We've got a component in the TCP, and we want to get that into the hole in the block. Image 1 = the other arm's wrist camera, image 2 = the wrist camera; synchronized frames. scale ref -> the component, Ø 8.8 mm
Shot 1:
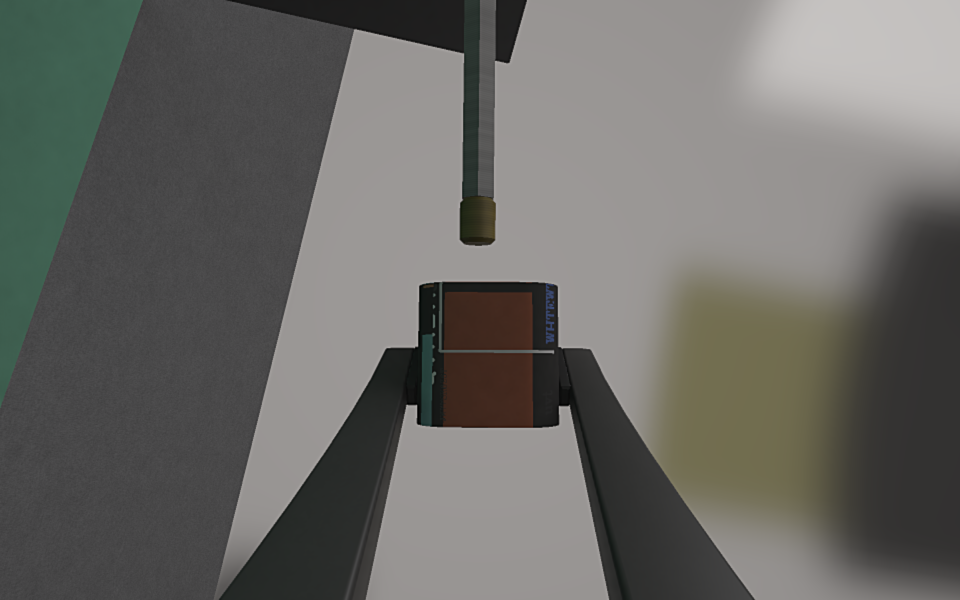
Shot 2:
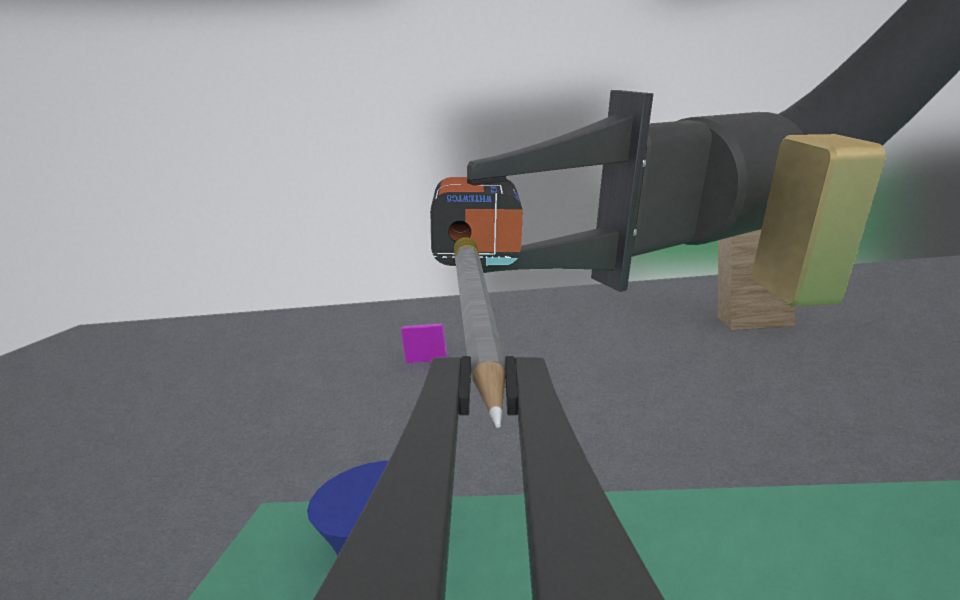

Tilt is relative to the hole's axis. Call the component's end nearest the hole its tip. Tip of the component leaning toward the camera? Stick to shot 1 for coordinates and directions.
No
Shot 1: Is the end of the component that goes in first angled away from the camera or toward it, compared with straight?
away
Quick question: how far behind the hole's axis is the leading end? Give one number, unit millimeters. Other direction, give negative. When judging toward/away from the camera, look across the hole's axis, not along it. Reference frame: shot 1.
-2
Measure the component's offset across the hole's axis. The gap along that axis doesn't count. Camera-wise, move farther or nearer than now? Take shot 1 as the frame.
Farther
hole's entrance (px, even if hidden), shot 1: [486, 295]
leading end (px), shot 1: [477, 243]
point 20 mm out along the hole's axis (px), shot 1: [486, 216]
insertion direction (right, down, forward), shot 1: [-0.01, 0.99, -0.11]
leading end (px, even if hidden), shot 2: [465, 247]
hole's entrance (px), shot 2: [459, 231]
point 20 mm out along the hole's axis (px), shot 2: [458, 248]
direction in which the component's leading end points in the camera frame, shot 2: [-0.08, -0.41, 0.91]
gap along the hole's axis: 12 mm
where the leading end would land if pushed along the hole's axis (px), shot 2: [465, 237]
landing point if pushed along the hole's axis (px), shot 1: [477, 294]
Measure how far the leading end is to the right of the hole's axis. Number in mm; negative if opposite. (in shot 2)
2
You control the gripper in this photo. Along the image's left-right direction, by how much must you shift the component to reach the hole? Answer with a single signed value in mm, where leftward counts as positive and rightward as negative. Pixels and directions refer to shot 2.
+2 mm
